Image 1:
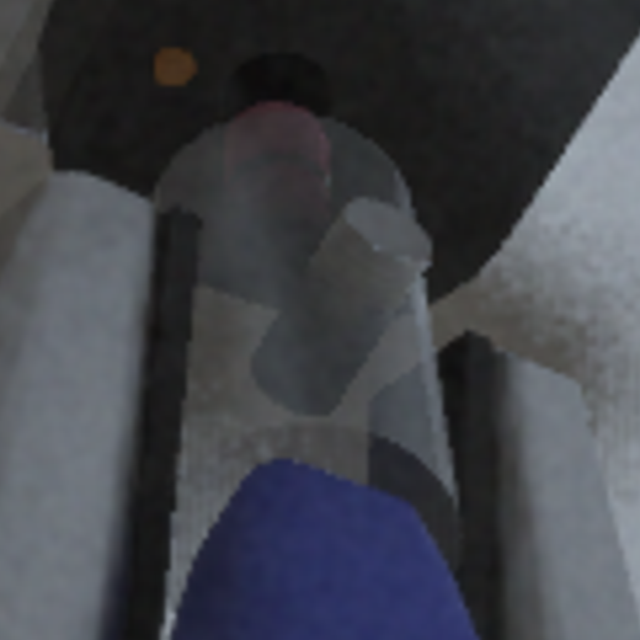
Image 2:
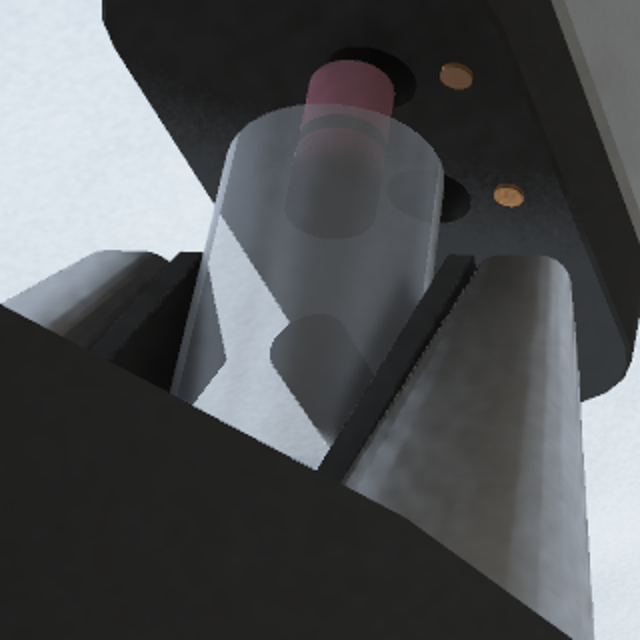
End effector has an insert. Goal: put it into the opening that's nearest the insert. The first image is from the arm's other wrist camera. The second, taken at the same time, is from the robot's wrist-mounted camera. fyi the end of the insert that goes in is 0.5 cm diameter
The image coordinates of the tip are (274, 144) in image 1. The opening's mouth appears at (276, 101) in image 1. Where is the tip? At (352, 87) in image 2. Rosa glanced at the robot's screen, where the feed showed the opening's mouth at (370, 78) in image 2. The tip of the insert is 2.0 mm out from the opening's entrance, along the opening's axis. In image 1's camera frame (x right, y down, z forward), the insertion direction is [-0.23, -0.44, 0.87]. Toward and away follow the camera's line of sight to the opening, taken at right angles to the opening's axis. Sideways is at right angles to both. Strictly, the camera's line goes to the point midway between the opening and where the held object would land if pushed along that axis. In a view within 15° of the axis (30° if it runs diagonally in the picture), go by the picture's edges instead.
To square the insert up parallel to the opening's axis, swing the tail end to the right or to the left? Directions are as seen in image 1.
right
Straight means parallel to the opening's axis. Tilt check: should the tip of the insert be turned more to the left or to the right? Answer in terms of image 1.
left
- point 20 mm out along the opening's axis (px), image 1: (347, 357)
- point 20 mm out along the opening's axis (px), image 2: (279, 330)
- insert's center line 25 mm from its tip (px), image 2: (293, 420)
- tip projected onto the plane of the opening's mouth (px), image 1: (268, 121)
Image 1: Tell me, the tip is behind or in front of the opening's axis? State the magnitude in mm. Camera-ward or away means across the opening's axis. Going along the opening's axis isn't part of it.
behind, 1.1 mm
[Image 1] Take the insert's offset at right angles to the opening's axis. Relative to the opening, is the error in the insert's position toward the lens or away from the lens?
Away from the lens
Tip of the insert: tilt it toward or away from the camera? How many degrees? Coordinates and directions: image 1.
Toward, 5.4°
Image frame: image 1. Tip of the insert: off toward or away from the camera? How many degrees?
Away, 5.4°
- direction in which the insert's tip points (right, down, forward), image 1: [-0.12, -0.37, 0.92]
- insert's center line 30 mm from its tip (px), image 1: (304, 533)
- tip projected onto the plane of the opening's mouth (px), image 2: (360, 65)
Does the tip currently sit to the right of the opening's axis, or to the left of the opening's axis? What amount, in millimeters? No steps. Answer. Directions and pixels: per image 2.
left, 0.8 mm
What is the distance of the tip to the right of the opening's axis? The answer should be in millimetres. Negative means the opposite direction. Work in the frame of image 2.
-0.8
